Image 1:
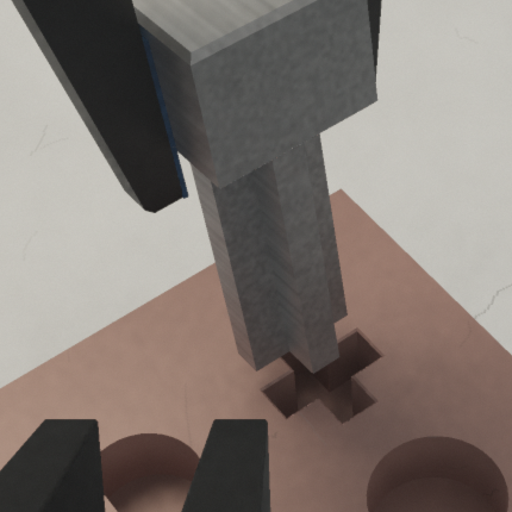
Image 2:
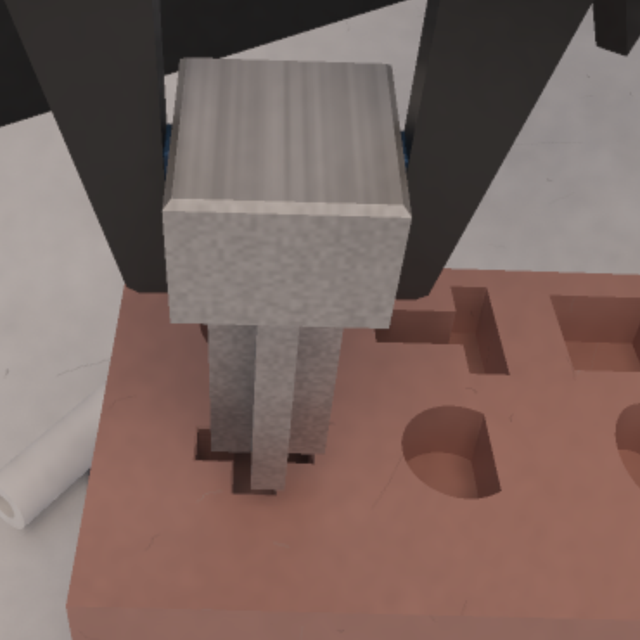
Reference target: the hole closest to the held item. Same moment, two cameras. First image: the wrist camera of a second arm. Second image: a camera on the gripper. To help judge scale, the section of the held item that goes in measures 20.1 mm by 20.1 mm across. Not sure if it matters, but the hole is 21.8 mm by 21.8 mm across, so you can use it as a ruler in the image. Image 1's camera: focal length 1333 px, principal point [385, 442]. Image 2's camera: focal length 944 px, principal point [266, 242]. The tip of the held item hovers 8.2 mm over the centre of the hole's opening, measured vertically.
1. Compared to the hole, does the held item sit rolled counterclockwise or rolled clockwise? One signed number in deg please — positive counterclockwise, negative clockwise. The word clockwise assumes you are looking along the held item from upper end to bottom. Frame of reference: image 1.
0.0
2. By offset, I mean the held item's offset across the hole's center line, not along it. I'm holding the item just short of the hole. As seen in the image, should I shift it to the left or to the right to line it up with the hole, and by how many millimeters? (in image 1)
To the right, 4.7 mm
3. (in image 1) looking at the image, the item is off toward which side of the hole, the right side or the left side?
the left side
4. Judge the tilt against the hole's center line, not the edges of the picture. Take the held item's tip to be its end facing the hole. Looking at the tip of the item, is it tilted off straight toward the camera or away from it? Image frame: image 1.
Toward
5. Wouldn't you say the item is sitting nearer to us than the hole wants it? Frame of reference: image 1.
No
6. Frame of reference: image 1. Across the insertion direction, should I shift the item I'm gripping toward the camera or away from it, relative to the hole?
I should shift it toward the camera.
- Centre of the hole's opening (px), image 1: [322, 372]
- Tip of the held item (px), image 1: [293, 334]
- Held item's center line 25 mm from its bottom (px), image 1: [272, 230]
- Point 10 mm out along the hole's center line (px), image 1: [320, 340]
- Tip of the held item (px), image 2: [268, 438]
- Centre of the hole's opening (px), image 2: [254, 444]
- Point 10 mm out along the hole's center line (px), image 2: [256, 409]
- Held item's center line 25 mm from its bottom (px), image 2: [273, 356]
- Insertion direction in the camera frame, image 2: [-0.04, 0.77, 0.63]
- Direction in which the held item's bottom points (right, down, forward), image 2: [-0.03, 0.68, 0.74]
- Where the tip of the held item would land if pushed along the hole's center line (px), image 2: [266, 467]
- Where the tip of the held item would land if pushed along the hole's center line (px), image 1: [296, 360]
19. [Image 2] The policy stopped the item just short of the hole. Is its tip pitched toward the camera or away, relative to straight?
Its tip is pitched away from the camera.
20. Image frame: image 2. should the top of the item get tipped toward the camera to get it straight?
no
